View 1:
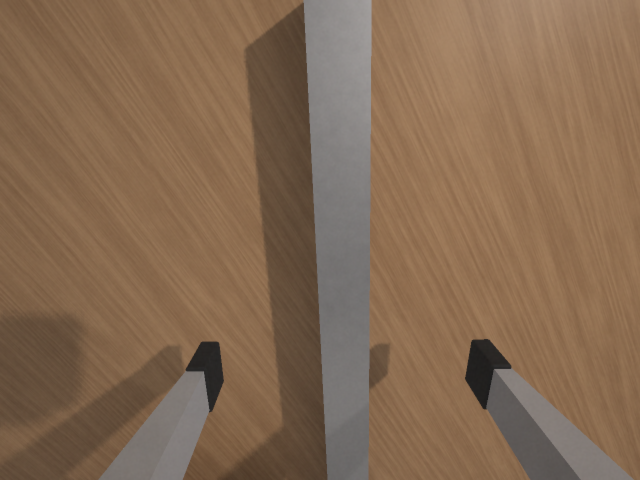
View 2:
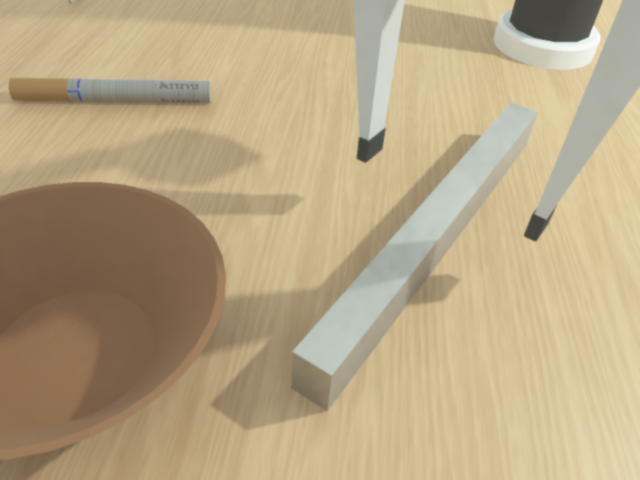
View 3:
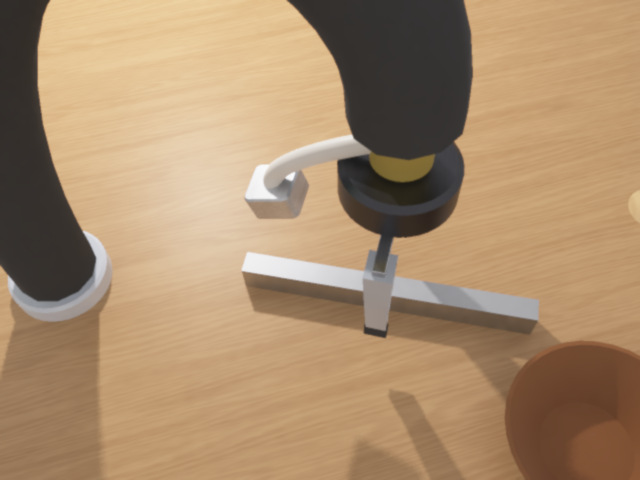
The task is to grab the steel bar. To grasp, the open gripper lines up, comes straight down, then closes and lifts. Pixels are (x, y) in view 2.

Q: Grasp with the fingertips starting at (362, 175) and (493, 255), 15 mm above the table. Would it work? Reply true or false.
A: true
